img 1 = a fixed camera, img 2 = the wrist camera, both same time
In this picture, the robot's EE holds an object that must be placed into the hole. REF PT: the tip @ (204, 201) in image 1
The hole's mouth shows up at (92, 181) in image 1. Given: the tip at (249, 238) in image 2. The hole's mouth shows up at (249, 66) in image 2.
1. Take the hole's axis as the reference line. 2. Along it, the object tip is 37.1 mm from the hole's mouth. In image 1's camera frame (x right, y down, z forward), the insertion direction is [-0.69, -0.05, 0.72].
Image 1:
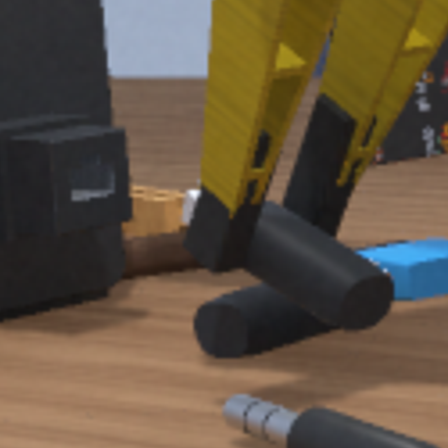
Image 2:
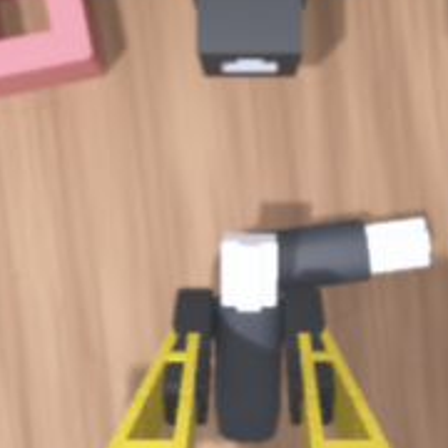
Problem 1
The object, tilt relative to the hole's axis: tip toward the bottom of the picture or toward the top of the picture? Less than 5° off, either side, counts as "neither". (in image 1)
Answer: up

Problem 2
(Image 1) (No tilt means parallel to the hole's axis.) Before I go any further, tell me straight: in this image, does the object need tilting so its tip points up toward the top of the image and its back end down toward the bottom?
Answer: No

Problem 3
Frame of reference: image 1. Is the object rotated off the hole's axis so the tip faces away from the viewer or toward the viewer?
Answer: toward
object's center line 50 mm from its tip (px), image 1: (365, 302)
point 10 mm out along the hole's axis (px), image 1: (121, 183)
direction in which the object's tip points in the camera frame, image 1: [-0.66, -0.39, 0.64]
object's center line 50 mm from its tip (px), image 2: (247, 426)
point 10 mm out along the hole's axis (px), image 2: (249, 113)
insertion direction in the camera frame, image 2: [0.00, -1.00, -0.03]
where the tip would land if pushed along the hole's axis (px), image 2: (249, 69)
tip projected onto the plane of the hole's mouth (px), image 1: (93, 192)
